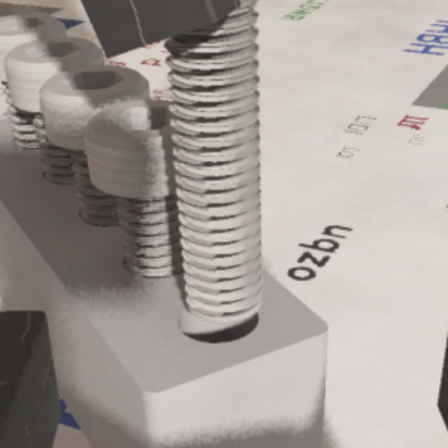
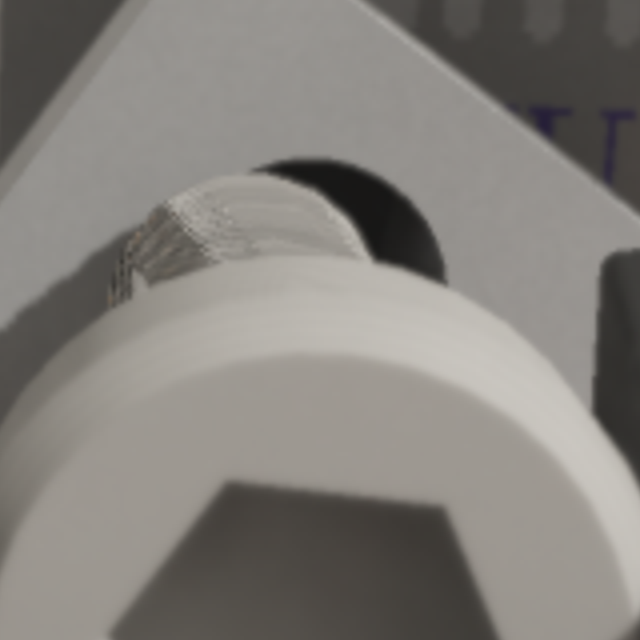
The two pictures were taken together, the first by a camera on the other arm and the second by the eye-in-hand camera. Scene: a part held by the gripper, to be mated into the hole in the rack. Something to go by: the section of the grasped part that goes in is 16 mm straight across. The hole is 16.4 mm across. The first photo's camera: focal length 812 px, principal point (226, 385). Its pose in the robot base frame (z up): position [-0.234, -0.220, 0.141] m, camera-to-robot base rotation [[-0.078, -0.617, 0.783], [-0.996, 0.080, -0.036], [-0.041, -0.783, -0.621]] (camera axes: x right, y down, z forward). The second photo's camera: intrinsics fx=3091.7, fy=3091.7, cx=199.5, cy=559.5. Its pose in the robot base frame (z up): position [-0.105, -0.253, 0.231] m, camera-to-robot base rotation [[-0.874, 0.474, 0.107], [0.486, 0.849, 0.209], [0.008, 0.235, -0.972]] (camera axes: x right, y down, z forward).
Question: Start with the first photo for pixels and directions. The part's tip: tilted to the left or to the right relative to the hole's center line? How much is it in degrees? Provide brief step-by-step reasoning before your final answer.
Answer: Tip at (224, 302)
50 mm back along its center line: (211, 45)
If it were straight, that would be at (211, 44)
The difference has a component of 0.1 px to the right
At about 6.1 px/mm, that's 0.1 / 6.1 = 0.0 mm
Its rear end leans asin(0.0 / 50) = 0° that way
So: 0°
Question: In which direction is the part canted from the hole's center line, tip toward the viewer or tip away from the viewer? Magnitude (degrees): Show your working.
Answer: Tip at (224, 302)
50 mm back along its center line: (211, 45)
If it were straight, that would be at (211, 44)
The difference has a component of 0.5 px toward the viewer
At about 1.79 px/mm, that's 0.5 / 1.79 = 0.3 mm
Its rear end leans asin(0.3 / 50) = 0° that way
So: 0°
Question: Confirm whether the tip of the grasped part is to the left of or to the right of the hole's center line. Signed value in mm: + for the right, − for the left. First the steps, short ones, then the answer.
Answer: Tip at (224, 302), hole at (218, 319)
Gap along the axis ≈ 1.6 mm
Pushed straight in, it lands at (224, 309)
Its miss has a component of 7.3 px to the right
Scale that way ≈ 4.96 px/mm
Offset = 7.3 / 4.96 = 1.5 mm
So: 1.5
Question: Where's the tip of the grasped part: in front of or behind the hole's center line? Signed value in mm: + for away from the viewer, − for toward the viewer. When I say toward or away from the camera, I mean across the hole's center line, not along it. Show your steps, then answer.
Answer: Tip at (224, 302), hole at (218, 319)
Gap along the axis ≈ 1.6 mm
Pushed straight in, it lands at (224, 309)
Its miss has a component of 9.6 px away from the viewer
Scale that way ≈ 2.74 px/mm
Offset = 9.6 / 2.74 = 3.5 mm
So: 3.5
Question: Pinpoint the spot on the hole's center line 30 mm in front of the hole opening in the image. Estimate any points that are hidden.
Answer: (210, 178)
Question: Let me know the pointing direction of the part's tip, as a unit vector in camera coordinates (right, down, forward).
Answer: [0.04, 0.78, 0.63]
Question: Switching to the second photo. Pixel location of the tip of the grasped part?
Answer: (245, 305)
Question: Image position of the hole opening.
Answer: (309, 296)
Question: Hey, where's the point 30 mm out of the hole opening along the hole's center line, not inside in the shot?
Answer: (334, 388)
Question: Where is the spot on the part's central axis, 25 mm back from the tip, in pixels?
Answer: (258, 380)
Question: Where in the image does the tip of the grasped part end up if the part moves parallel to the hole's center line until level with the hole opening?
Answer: (244, 300)
